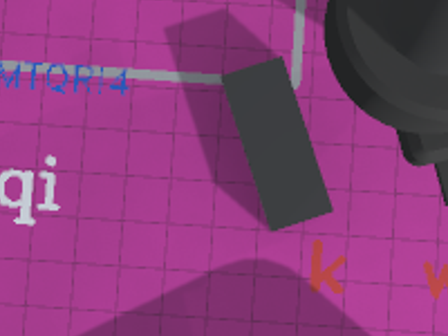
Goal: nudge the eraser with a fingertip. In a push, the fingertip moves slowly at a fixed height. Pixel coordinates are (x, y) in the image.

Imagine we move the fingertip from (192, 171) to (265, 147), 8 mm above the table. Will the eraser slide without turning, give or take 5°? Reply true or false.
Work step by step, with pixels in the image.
In the image, it goes mostly right.
The center of mass is at (276, 144).
The push's line passes through the center of mass.
Pushing right, through the center of mass, slides it with almost no turn.
Answer: true
